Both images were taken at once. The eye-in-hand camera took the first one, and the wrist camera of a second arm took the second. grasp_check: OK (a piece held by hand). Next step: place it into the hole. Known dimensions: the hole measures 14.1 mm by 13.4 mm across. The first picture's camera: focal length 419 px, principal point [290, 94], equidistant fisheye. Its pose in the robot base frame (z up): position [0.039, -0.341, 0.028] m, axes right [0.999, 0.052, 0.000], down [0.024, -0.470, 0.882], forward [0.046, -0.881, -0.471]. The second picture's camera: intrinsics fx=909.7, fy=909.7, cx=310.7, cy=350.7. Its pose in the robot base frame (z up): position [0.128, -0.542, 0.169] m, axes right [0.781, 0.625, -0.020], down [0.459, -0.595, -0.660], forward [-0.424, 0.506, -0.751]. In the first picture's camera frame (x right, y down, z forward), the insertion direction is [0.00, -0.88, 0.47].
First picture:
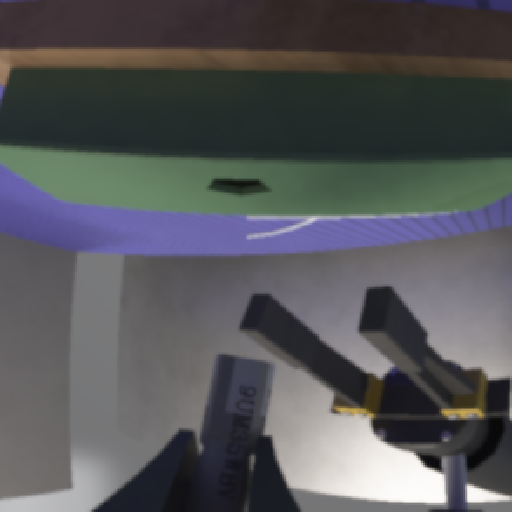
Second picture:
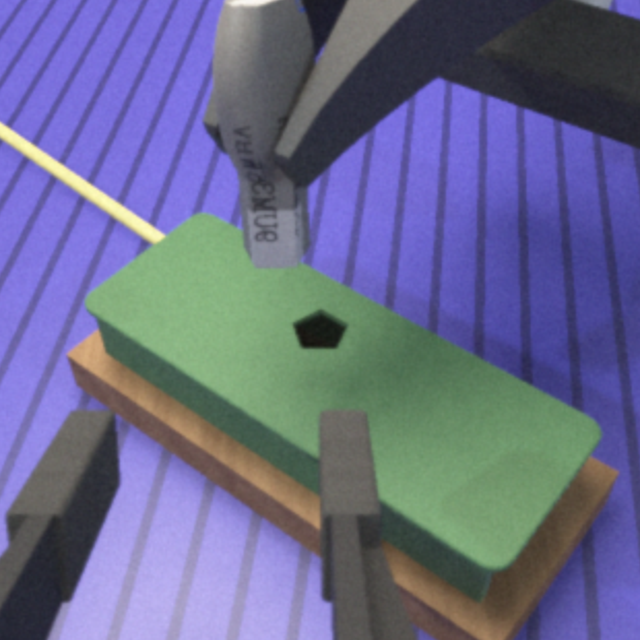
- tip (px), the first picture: [245, 358]
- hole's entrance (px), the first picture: [238, 187]
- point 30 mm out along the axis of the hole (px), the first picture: [234, 334]
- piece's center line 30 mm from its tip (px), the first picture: [222, 479]
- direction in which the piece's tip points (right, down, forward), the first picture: [0.15, -0.77, 0.62]
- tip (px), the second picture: [276, 254]
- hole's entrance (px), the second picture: [319, 330]
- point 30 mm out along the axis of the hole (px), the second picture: [318, 238]
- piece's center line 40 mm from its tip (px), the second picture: [264, 59]
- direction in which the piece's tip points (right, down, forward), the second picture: [0.03, 0.82, 0.58]
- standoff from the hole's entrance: 37.0 mm
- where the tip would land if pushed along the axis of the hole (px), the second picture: [284, 370]
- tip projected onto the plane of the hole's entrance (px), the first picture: [248, 203]
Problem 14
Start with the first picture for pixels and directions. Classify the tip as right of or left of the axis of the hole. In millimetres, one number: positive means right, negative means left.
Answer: +2.3
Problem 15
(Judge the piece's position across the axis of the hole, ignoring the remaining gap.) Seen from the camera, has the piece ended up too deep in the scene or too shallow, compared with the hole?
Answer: Too deep
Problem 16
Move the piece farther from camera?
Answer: No
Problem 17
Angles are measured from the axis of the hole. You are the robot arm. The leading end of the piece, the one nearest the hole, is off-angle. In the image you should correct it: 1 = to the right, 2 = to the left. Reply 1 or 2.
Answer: 2
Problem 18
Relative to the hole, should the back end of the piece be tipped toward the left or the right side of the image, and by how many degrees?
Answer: Toward the right side, 10 degrees
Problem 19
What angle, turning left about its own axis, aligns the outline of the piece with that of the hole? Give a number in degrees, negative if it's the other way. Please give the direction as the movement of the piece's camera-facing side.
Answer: -3
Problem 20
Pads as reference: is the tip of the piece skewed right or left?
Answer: right
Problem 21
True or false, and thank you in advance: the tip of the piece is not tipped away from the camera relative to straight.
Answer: False
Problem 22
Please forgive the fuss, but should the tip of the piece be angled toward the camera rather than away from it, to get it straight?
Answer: Yes
